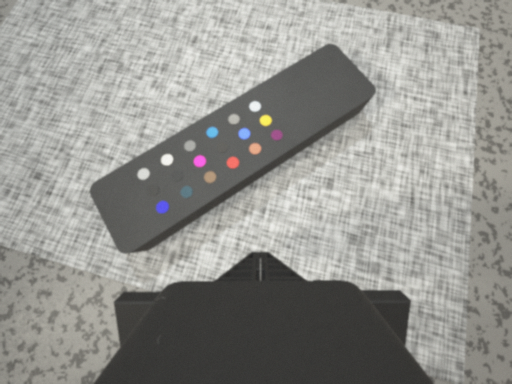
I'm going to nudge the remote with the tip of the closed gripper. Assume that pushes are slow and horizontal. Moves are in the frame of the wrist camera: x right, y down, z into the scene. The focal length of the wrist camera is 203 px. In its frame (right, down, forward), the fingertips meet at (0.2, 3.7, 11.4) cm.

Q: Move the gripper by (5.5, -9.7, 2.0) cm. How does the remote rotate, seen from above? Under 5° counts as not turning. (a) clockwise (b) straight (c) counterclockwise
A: c
